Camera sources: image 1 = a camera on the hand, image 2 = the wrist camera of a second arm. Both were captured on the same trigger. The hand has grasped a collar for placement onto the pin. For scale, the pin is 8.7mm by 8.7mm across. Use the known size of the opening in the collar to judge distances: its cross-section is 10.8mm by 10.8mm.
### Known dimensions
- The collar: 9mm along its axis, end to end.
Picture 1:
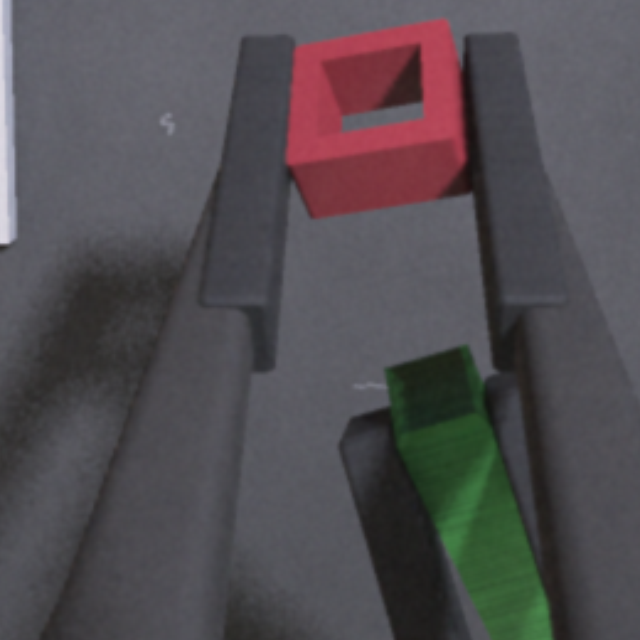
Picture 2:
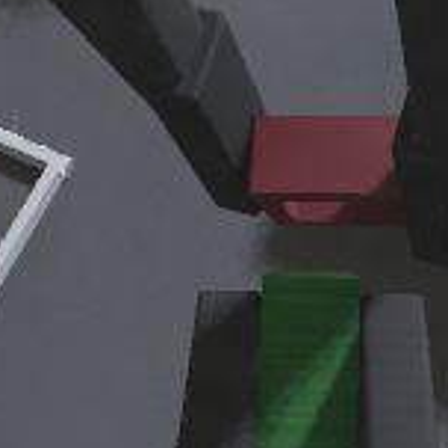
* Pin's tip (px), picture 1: [431, 389]
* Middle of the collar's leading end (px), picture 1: [390, 145]
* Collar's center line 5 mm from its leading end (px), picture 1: [378, 112]
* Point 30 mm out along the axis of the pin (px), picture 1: [339, 176]
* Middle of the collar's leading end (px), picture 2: [336, 212]
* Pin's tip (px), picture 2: [311, 278]
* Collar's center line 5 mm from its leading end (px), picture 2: [338, 167]
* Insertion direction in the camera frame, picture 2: [-0.03, 0.97, -0.23]
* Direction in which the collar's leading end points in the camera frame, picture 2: [-0.05, 0.98, -0.19]
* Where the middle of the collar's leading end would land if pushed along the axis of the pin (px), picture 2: [334, 316]
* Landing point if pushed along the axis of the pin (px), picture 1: [417, 216]

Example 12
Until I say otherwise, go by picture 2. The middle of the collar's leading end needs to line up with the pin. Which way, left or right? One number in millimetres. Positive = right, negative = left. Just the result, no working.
-2.4

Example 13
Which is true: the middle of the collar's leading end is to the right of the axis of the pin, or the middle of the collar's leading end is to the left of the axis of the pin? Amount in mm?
Right, 2.4 mm

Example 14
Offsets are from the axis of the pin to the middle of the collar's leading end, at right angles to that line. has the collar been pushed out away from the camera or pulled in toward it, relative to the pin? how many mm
pushed out away from the camera, 21.4 mm

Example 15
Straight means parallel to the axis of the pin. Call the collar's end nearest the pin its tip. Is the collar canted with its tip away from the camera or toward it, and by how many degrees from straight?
Tip away from the camera, 3°

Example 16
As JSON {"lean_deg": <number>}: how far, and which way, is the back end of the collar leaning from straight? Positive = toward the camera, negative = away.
{"lean_deg": 3}

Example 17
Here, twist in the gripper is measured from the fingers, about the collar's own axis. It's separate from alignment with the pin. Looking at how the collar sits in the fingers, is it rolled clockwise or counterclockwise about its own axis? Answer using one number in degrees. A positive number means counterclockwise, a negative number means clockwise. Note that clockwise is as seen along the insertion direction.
0

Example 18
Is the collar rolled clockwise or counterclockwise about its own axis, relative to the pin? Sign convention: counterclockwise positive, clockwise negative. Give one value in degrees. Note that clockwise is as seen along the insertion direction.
-9

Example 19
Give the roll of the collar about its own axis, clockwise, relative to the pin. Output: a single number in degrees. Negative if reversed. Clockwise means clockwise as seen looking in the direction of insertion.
9

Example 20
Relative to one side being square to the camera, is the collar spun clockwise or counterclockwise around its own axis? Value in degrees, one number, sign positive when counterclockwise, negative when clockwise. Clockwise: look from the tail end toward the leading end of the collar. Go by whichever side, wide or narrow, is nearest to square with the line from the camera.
-9
